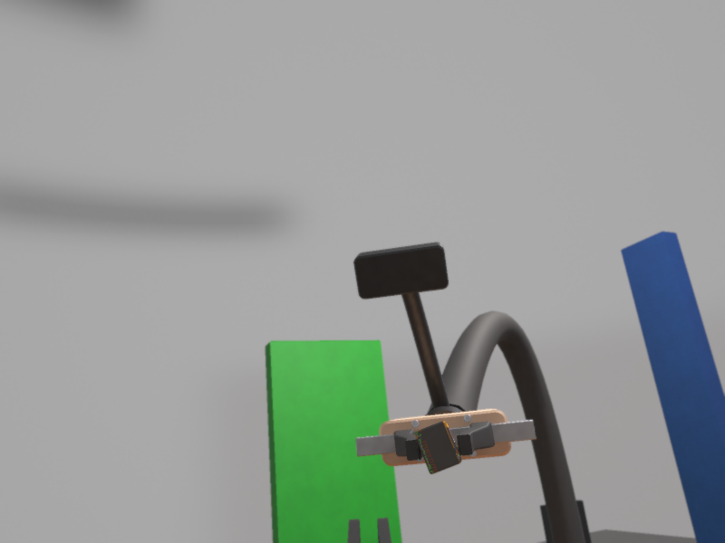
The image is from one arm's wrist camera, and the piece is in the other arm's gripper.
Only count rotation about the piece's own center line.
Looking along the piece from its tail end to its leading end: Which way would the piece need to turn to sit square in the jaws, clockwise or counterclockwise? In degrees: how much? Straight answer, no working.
counterclockwise, 15°
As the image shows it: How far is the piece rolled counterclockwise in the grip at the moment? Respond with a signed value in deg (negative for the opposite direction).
+15
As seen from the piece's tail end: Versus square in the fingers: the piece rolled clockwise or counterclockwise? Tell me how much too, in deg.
clockwise, 15°
